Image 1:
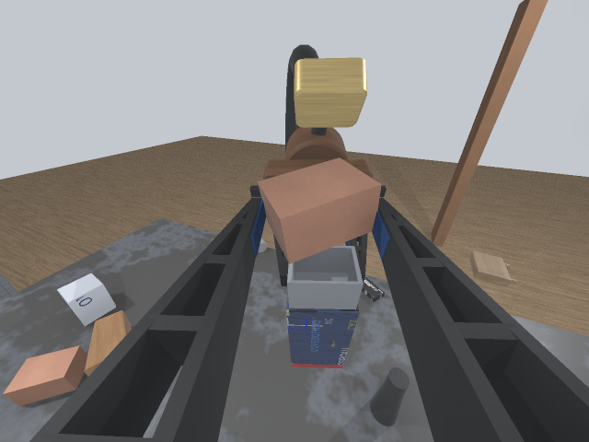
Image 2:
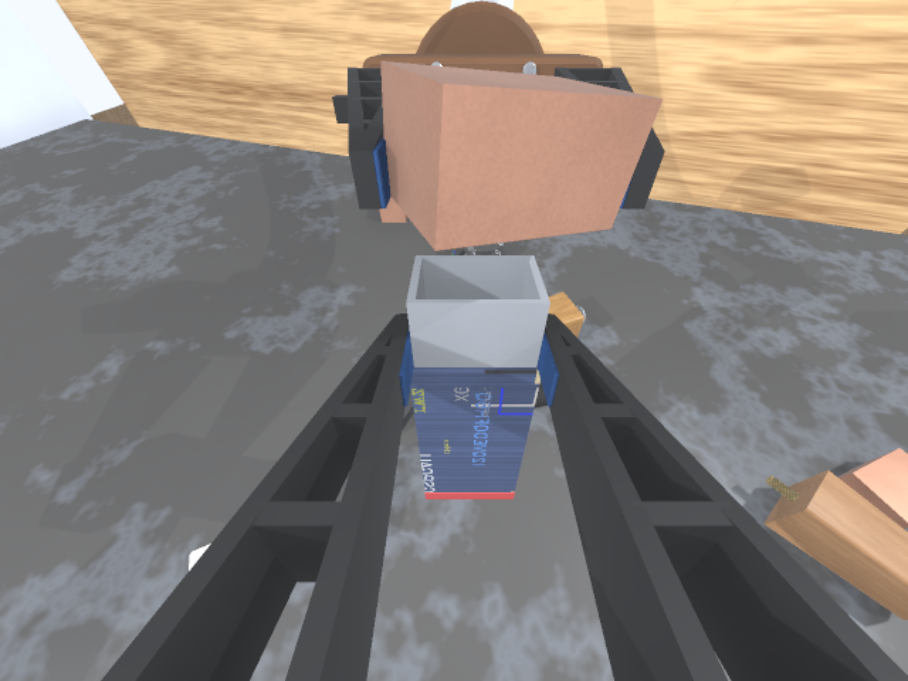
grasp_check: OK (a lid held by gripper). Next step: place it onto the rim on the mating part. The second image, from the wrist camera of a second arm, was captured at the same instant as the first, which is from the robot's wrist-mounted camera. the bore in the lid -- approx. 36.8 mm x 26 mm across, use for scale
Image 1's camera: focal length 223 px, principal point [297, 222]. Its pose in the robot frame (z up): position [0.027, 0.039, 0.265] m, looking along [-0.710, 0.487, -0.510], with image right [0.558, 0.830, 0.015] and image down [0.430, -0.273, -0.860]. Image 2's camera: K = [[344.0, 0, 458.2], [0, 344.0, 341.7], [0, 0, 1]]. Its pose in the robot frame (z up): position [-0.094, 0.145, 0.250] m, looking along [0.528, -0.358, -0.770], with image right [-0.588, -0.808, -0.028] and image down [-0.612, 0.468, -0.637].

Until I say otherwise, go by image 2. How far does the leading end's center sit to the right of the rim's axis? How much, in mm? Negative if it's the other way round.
3.7

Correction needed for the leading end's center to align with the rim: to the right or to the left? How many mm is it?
3.7 mm left

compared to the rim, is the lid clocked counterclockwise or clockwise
counterclockwise

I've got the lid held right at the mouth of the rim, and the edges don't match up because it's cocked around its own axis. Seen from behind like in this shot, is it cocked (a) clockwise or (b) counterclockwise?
b

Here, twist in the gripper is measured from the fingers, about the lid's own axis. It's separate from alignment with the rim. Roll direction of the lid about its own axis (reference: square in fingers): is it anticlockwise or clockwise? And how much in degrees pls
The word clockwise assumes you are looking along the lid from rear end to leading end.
25° anticlockwise

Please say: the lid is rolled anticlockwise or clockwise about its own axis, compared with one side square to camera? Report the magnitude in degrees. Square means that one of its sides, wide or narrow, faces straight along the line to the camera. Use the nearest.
33° anticlockwise

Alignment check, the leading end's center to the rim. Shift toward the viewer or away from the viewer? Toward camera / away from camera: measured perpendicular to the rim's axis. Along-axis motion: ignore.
away

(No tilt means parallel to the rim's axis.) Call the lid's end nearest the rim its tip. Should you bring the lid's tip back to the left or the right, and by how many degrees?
The right, 5°

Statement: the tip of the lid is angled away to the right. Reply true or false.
false
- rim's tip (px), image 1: [323, 263]
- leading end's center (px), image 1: [318, 226]
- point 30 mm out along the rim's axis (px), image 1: [327, 216]
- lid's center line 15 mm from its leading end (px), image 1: [316, 199]
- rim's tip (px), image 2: [476, 276]
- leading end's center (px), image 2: [495, 210]
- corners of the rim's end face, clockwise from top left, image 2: [415, 255], [534, 255], [550, 302], [406, 302]
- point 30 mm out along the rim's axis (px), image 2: [481, 153]
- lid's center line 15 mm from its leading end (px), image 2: [507, 132]
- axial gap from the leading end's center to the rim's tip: 19.8 mm
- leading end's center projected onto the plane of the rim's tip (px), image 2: [489, 286]
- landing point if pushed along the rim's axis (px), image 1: [316, 255]

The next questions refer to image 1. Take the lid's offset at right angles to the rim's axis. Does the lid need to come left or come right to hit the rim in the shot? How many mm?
Right, 3.8 mm

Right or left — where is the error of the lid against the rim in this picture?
Left
